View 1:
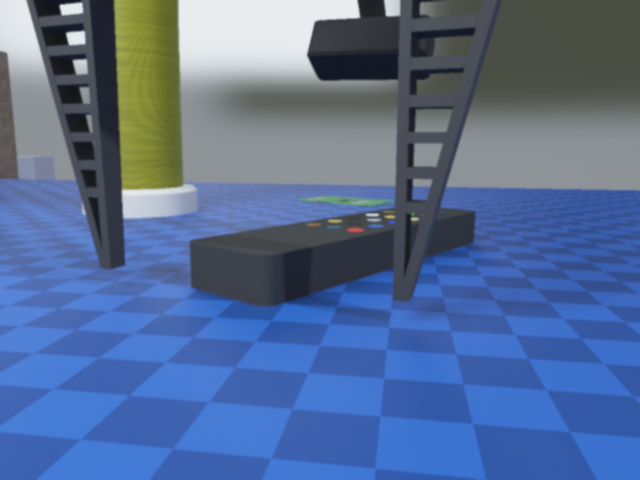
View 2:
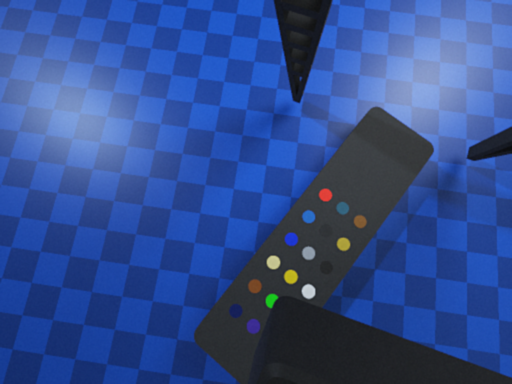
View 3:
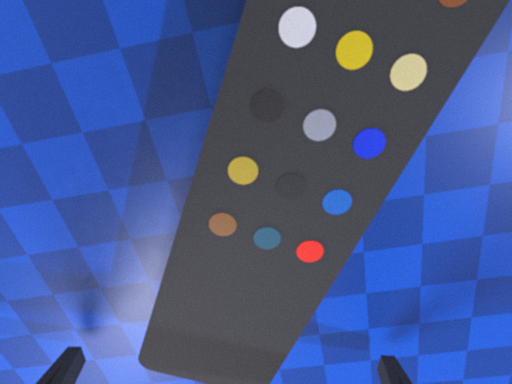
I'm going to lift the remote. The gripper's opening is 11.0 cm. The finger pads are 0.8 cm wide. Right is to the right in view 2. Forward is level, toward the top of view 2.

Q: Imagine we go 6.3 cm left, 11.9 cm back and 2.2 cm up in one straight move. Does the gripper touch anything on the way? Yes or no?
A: No
